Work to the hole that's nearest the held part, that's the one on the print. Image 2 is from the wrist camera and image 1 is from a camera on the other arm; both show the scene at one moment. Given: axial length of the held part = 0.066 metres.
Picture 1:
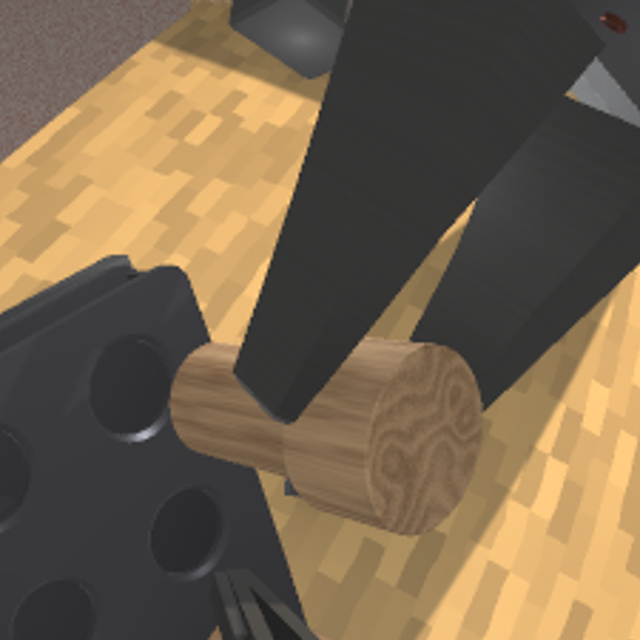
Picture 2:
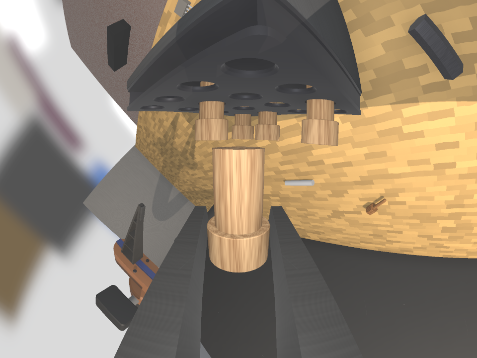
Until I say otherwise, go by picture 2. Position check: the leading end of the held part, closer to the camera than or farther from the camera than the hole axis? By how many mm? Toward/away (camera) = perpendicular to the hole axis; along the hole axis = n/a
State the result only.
Closer, 0.9 mm
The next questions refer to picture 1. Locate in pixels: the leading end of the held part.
[215, 398]
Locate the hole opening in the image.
[134, 388]
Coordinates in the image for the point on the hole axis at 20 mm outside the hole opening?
[174, 396]
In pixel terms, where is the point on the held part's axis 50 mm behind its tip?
[368, 429]
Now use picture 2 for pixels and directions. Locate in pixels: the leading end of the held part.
[238, 147]
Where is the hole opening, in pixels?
[249, 69]
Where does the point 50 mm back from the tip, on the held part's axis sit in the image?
[238, 232]
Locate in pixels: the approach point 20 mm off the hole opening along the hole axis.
[249, 103]
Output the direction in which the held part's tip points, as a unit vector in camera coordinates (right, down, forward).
[0.00, -0.97, -0.22]
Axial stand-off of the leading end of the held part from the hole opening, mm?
43.8 mm
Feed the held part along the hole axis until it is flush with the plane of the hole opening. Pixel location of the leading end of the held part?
[239, 68]
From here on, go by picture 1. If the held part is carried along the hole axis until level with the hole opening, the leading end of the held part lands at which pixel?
[119, 380]
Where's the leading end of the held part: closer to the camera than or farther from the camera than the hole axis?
Closer
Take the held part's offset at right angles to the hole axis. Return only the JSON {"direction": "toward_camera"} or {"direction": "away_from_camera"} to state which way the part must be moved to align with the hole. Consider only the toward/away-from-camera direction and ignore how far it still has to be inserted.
{"direction": "away_from_camera"}
